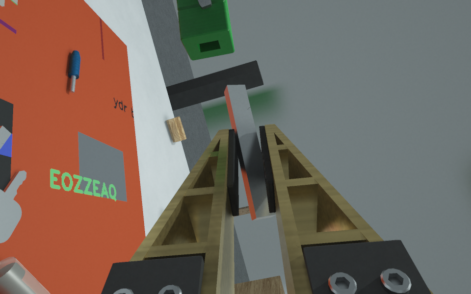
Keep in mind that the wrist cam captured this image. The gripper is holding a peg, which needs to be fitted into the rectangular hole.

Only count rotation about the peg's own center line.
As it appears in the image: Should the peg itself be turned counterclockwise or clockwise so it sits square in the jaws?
counterclockwise

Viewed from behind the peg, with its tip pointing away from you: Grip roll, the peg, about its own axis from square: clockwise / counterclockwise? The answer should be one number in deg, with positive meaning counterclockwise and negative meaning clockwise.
-21

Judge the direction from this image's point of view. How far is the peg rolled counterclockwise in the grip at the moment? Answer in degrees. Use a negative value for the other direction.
-21

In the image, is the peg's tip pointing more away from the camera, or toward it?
away
